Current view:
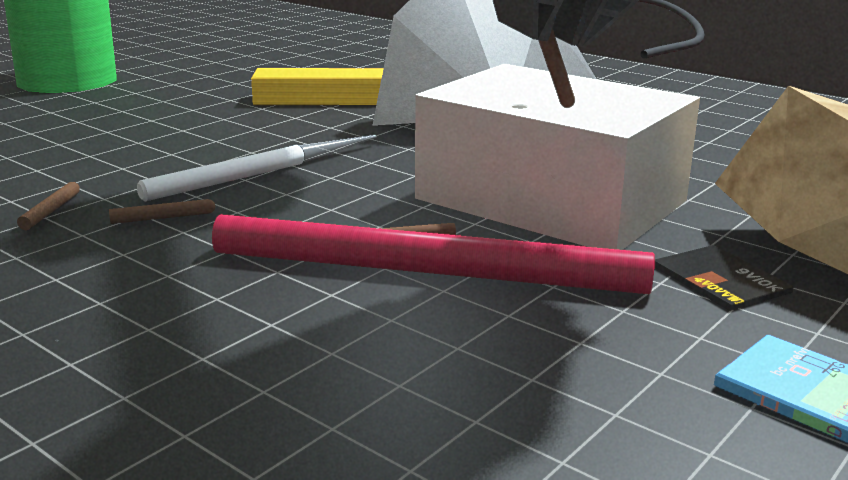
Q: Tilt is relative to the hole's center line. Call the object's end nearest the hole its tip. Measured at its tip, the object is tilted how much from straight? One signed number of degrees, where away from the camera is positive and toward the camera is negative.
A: +17°
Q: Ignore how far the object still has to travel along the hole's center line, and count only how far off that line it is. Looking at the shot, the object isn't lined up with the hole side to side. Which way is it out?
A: Right
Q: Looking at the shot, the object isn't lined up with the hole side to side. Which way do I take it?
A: Left
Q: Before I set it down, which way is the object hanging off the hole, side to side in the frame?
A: Right
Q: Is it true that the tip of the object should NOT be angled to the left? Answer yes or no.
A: no
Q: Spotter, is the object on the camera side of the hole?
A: Yes
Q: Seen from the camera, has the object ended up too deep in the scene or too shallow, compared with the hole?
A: Too shallow
